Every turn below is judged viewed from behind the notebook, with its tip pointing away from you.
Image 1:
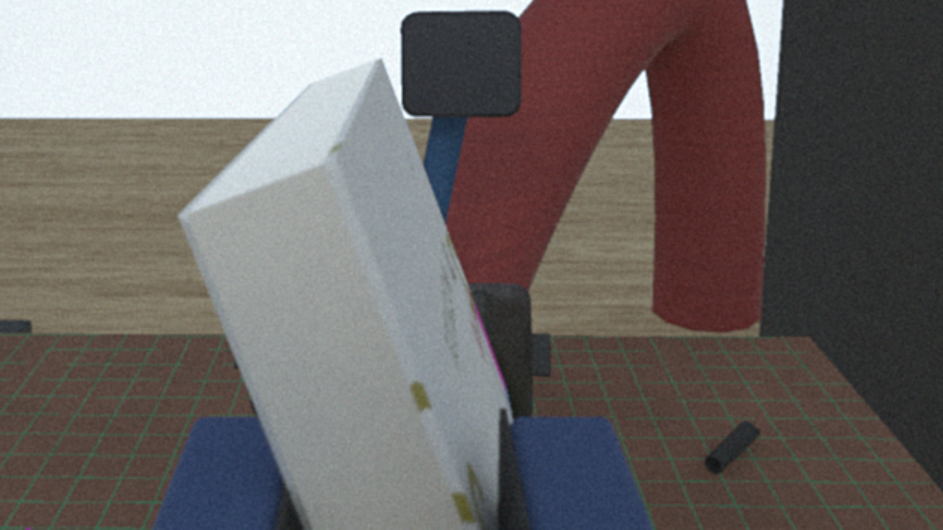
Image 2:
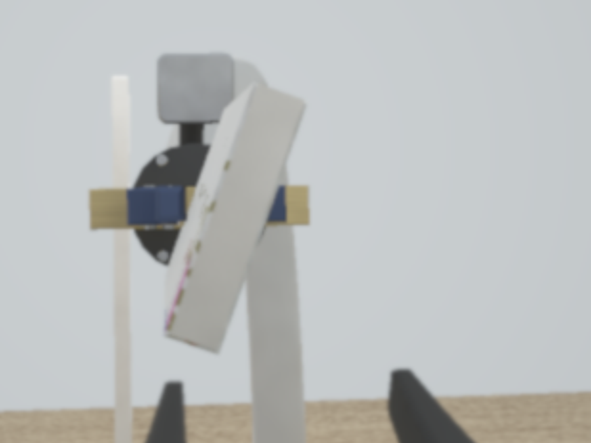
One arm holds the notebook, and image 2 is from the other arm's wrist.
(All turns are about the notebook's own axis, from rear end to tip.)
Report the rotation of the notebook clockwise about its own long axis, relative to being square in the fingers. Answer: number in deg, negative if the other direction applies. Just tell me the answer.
-20

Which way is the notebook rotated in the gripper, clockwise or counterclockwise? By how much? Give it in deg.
Counterclockwise, 20°
